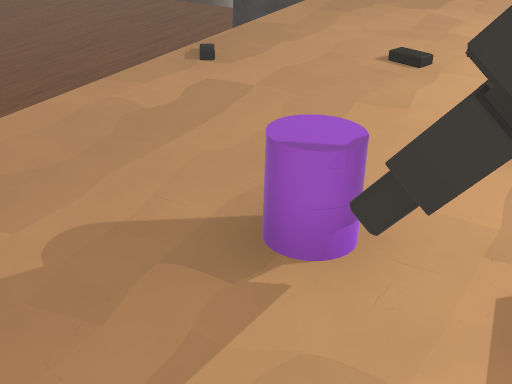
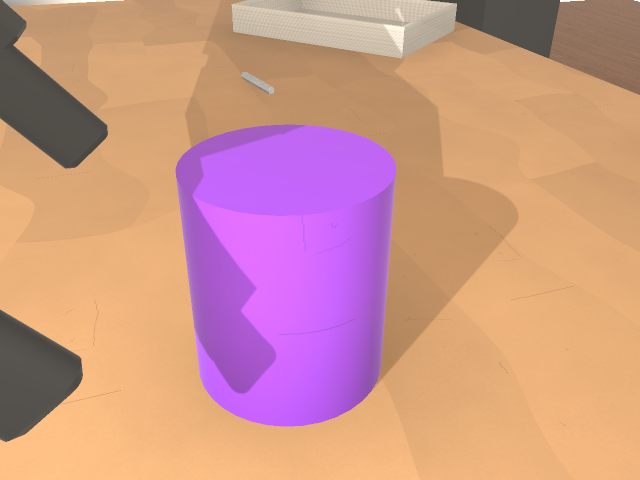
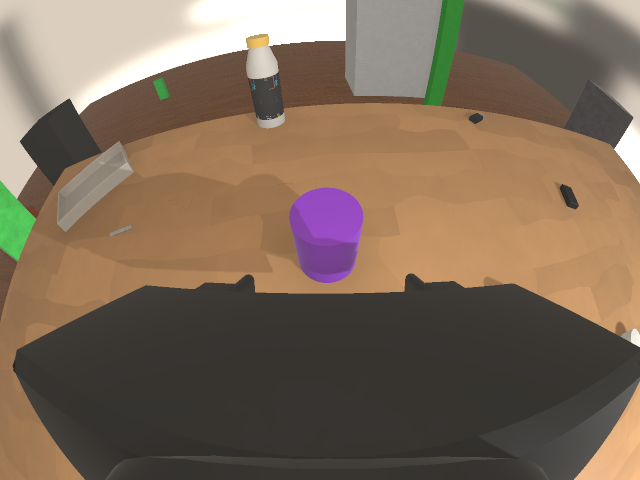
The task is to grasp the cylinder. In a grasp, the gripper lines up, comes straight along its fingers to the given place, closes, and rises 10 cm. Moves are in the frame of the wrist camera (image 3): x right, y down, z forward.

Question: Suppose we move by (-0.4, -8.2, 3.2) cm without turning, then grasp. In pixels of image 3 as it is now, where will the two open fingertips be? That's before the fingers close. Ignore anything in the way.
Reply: (261, 178) and (386, 176)

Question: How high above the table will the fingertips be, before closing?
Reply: 6.6 cm

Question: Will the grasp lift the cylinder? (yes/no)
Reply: no
